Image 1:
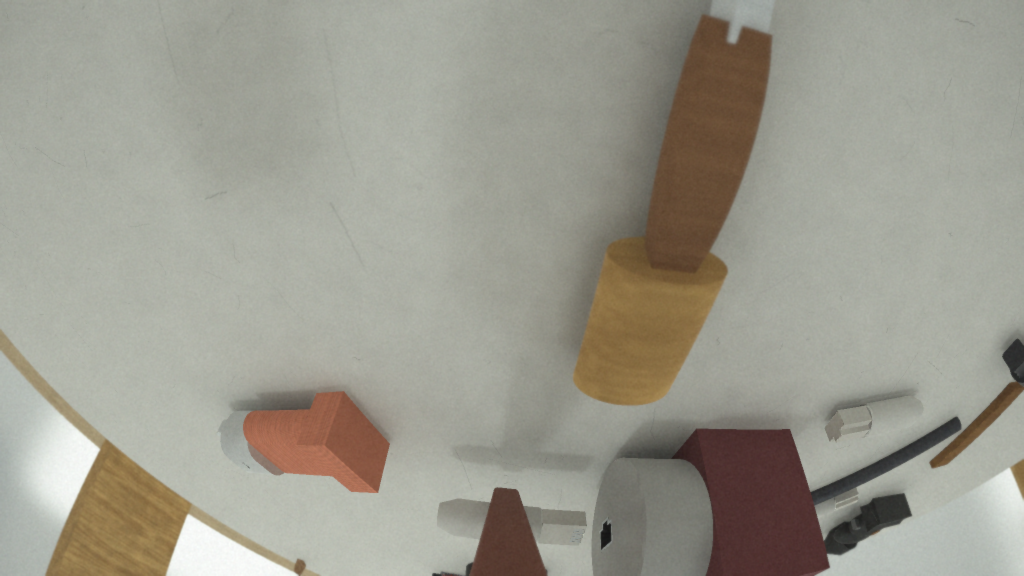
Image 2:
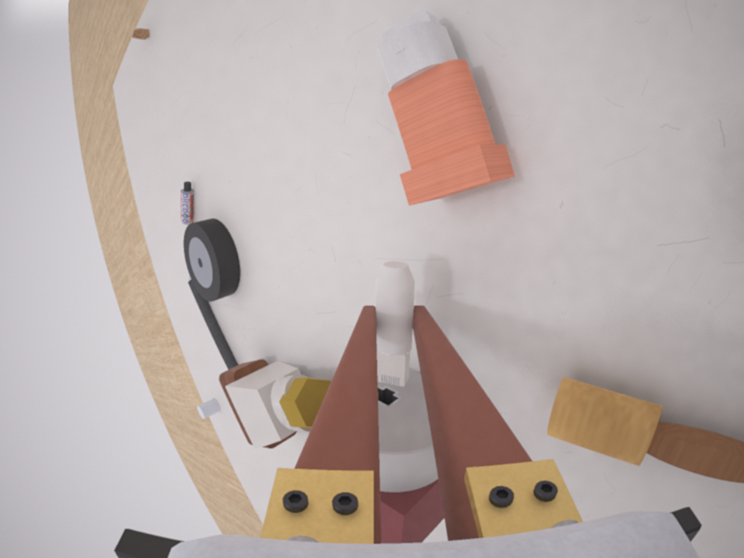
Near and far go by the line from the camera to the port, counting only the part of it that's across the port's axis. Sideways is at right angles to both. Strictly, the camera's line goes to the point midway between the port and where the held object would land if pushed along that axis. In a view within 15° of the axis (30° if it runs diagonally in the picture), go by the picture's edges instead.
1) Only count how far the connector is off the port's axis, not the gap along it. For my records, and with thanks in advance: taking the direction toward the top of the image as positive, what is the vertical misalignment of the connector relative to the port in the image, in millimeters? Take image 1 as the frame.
+2.6 mm
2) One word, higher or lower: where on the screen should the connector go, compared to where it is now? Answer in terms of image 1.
lower
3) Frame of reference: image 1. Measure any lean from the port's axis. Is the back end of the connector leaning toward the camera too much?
No
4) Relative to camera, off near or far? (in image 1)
Near
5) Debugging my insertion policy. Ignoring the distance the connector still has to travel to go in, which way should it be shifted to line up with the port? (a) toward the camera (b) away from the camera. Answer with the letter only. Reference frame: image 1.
b
